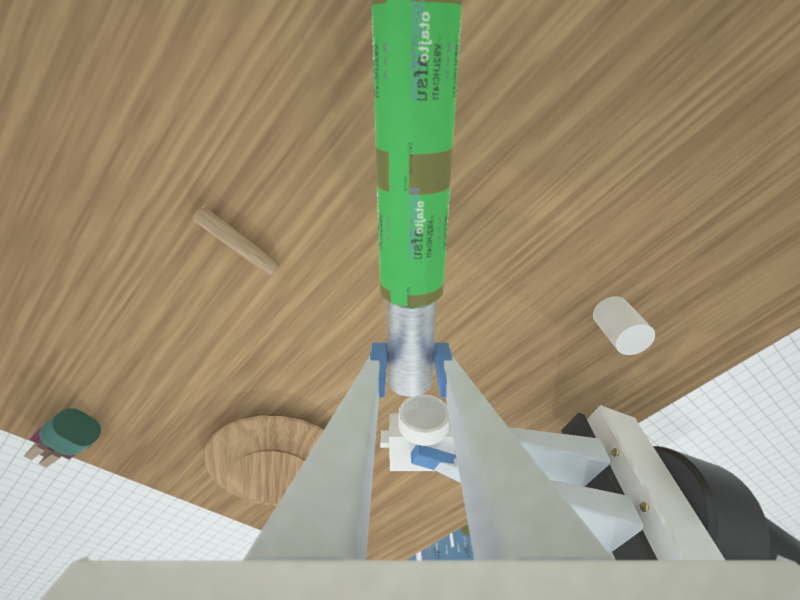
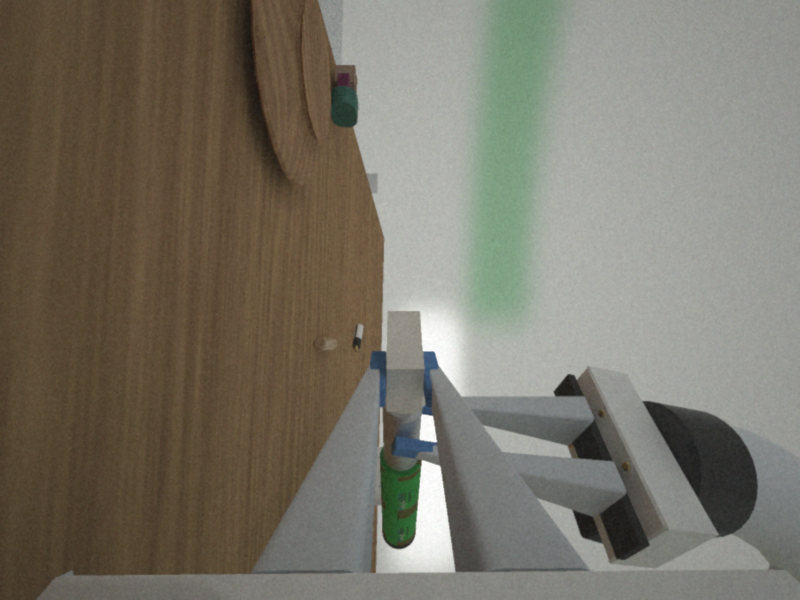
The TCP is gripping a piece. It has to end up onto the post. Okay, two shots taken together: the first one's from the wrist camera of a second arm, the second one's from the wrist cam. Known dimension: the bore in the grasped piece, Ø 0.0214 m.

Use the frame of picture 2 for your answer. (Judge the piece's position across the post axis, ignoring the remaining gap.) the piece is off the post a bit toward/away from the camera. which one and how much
toward, 7.3 mm
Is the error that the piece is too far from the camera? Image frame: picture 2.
No
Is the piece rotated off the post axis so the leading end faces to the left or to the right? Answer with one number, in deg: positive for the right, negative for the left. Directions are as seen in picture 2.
0
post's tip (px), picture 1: x=410, y=383
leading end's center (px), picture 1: x=424, y=412
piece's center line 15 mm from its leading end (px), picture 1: x=423, y=432
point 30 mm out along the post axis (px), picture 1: x=409, y=427
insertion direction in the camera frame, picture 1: [0.00, -0.85, -0.53]
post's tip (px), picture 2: x=402, y=403
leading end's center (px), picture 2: x=403, y=391
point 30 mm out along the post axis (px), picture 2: x=403, y=365
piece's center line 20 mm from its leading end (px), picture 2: x=403, y=363
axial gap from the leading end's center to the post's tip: 1.95 cm
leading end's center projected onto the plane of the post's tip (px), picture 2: x=402, y=415
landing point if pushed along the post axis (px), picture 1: x=425, y=383
